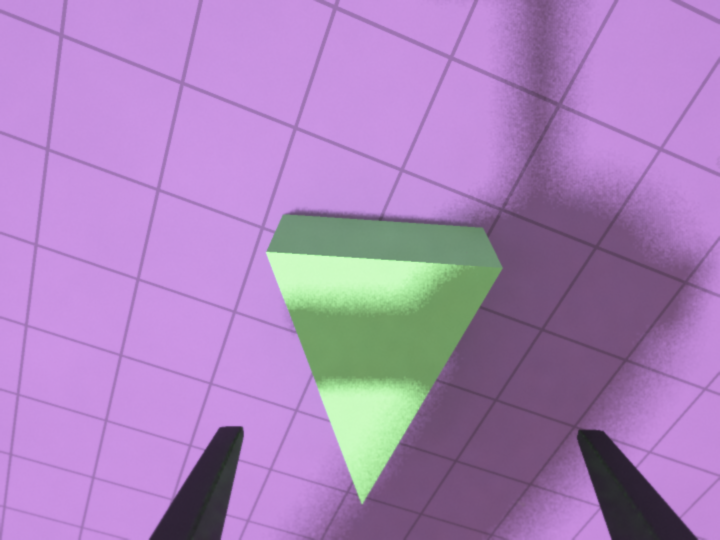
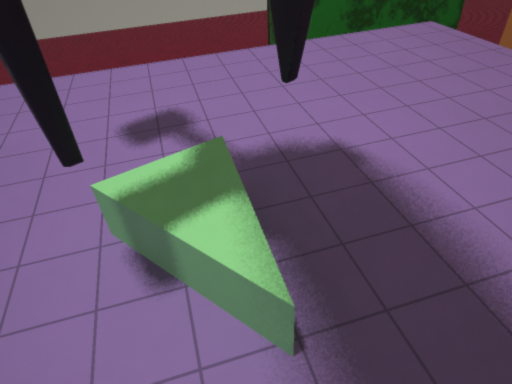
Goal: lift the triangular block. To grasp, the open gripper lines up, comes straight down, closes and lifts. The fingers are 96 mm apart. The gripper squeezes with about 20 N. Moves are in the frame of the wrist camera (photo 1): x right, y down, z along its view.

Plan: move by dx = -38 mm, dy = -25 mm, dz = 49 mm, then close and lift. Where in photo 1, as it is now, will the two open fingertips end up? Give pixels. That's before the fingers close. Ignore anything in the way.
[174, 327] and [424, 328]

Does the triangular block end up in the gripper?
No

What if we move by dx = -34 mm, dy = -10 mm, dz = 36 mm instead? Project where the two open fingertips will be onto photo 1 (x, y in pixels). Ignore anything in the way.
[171, 371] and [438, 373]

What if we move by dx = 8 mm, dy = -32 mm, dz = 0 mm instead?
[270, 319] and [604, 320]

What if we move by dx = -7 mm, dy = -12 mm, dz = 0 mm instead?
[219, 391] and [552, 393]

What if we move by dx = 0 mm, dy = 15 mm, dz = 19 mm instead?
[256, 457] and [552, 460]

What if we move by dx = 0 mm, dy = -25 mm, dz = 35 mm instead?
[265, 332] and [536, 333]

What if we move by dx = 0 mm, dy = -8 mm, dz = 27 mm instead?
[261, 384] and [544, 386]
